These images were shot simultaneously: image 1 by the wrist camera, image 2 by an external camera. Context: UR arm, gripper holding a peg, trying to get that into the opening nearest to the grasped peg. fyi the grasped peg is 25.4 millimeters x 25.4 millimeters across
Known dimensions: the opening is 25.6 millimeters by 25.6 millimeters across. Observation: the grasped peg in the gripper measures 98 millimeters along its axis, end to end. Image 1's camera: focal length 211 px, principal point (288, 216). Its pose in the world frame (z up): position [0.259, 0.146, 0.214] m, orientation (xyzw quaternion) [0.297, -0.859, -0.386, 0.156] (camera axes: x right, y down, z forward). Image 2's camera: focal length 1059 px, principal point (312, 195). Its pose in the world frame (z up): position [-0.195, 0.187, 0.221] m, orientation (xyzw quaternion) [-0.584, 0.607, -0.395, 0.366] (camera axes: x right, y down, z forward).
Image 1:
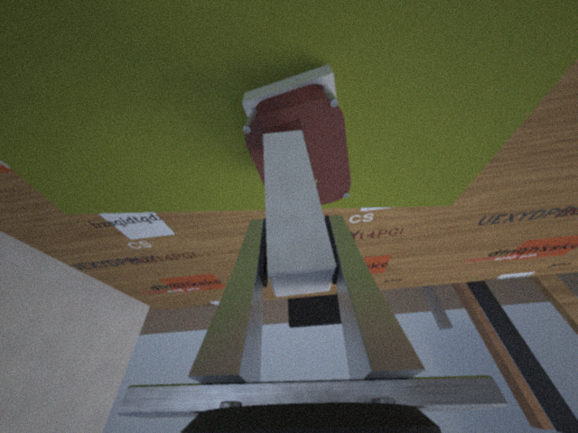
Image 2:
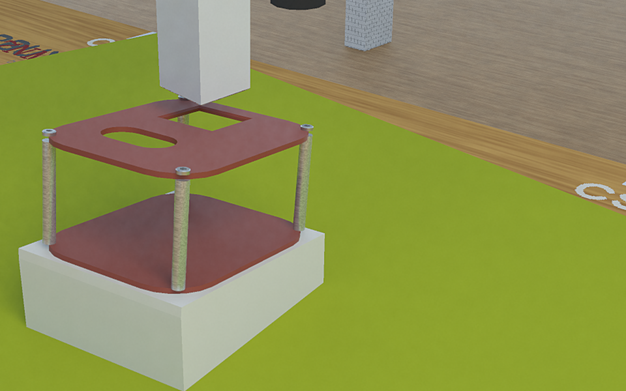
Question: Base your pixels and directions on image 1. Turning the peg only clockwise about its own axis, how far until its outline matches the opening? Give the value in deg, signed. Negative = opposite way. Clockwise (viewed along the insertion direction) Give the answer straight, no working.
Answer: -12.5
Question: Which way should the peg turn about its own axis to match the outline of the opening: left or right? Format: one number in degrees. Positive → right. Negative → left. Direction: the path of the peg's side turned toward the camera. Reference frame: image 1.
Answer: -12.5
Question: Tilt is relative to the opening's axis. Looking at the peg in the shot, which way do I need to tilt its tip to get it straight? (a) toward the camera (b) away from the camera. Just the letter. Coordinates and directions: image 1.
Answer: b
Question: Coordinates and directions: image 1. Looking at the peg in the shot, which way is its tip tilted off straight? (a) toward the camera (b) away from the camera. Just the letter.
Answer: a
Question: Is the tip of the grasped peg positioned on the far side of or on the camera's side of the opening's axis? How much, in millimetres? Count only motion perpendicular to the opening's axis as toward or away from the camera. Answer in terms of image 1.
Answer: Camera's side, 0.2 mm
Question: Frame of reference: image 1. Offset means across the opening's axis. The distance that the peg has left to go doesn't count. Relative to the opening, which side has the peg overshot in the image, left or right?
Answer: Left
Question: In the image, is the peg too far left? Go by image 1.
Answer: Yes
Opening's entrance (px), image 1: (285, 141)
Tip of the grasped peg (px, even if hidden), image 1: (283, 148)
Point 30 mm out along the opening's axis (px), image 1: (285, 161)
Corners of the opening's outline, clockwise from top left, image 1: (263, 129), (298, 119), (306, 152), (275, 161)
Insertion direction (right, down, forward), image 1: [-0.01, -0.68, 0.73]
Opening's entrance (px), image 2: (205, 117)
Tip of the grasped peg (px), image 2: (205, 88)
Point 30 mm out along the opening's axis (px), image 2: (208, 43)
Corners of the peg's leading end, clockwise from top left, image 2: (162, 87), (208, 72), (247, 89), (201, 105)
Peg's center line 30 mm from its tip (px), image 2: (203, 16)
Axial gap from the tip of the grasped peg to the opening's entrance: 11.5 mm
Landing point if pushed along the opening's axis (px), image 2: (203, 116)
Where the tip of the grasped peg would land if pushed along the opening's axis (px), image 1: (284, 141)
